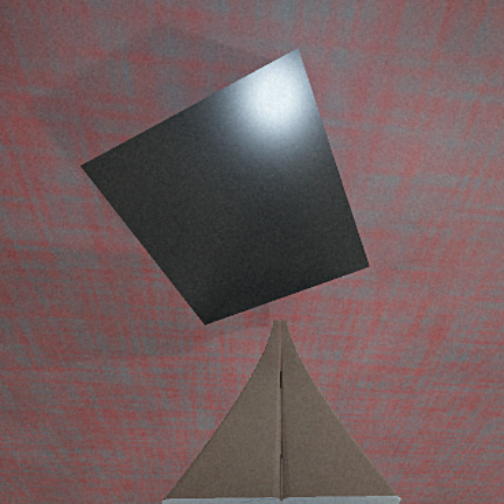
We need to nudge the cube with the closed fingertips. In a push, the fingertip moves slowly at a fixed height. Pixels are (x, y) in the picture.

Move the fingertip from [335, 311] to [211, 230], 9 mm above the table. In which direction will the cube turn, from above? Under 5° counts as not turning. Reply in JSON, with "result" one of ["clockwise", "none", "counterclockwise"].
{"result": "clockwise"}
